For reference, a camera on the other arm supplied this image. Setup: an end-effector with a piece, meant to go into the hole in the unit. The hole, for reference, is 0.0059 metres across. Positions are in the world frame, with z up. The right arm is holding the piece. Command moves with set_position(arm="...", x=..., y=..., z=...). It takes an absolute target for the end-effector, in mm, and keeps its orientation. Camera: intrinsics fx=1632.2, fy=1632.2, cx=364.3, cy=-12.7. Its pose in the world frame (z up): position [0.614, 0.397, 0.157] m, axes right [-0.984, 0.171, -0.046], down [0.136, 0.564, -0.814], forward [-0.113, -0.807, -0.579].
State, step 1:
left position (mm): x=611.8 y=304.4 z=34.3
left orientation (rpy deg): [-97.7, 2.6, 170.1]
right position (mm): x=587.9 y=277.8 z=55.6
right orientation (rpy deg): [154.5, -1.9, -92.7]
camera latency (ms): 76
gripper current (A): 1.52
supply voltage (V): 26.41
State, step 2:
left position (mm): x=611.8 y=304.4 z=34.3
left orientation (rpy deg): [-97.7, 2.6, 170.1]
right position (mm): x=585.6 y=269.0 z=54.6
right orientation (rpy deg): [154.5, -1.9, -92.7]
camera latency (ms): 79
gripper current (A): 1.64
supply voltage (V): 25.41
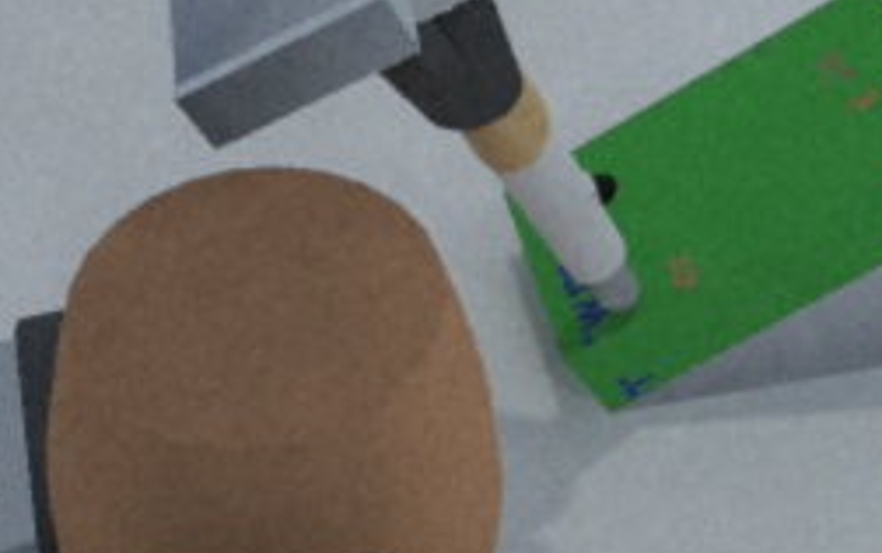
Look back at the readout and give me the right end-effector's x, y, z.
x=585.6 y=269.0 z=54.6

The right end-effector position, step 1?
x=587.9 y=277.8 z=55.6

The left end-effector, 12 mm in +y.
set_position(arm="left", x=611.8, y=316.4, z=34.3)
